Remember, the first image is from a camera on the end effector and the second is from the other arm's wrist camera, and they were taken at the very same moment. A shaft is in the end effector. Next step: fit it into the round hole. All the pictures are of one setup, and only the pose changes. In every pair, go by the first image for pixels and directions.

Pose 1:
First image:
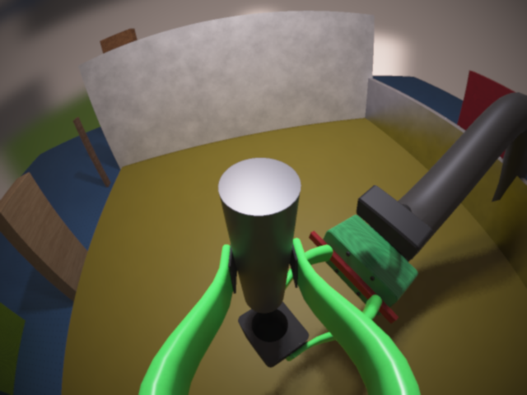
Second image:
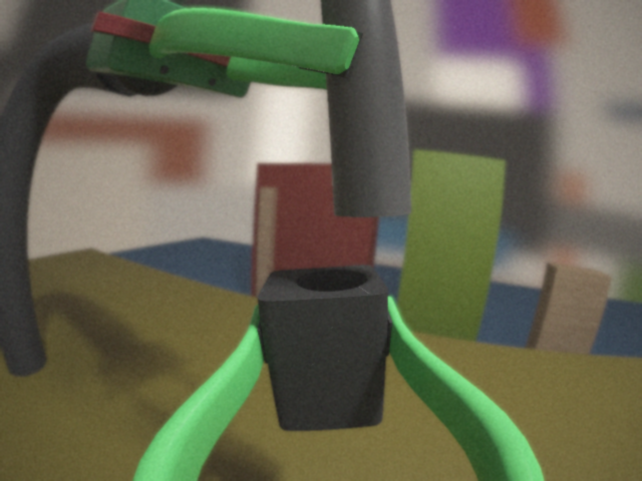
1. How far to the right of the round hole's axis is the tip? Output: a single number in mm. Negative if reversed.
-3.6
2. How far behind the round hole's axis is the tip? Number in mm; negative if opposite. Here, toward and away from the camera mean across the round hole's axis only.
15.5
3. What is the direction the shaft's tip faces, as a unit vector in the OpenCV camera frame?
[0.01, 0.66, 0.75]

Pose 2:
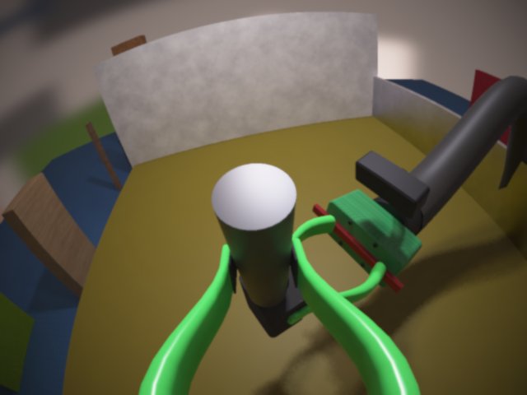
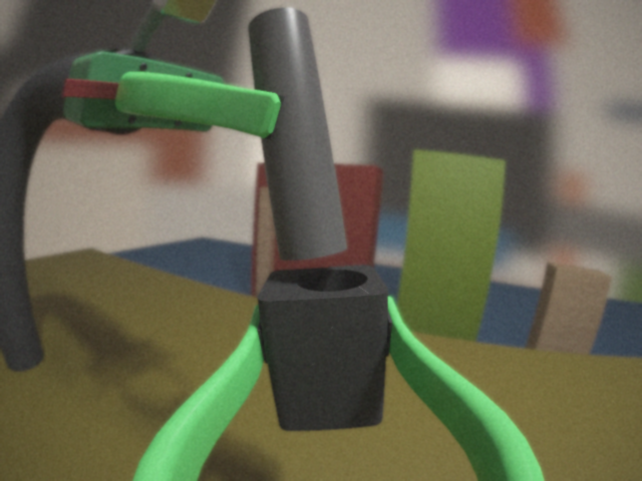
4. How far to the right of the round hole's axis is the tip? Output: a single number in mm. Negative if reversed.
-2.7
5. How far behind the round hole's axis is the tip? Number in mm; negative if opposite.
-8.9
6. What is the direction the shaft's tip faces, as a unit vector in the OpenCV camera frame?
[0.05, 0.59, 0.80]

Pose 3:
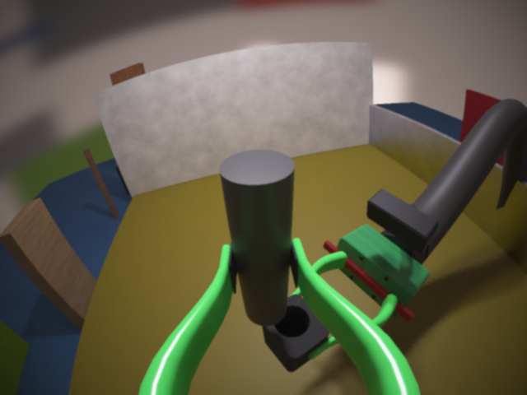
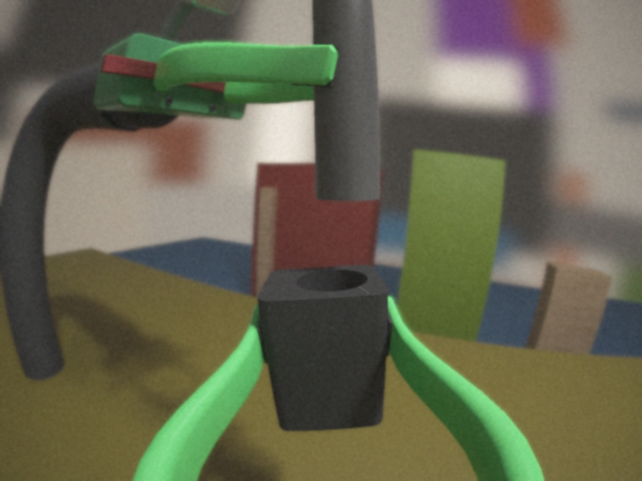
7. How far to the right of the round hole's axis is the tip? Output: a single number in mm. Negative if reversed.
-17.9
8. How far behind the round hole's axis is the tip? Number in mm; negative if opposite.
-2.3
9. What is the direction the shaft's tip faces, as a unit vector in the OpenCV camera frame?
[0.03, 0.80, 0.61]

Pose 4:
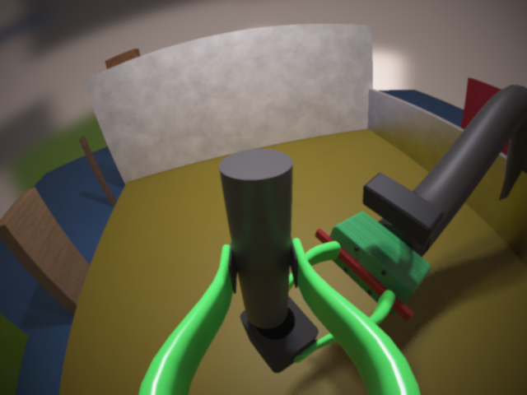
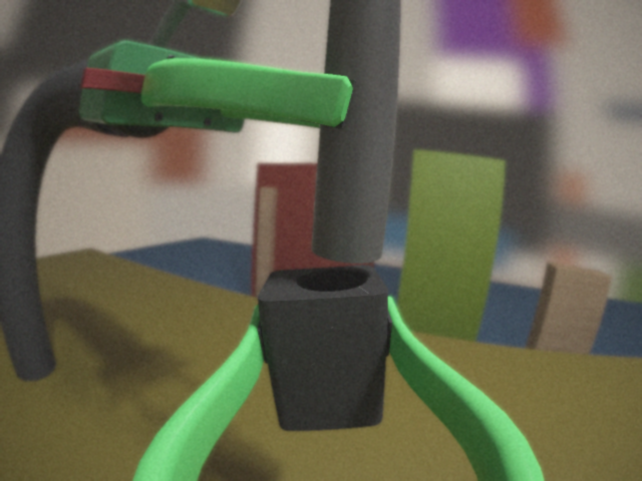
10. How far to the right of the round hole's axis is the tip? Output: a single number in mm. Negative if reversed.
-4.9
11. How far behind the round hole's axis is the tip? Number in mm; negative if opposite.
4.2
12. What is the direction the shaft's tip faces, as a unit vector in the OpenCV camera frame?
[0.04, 0.82, 0.57]
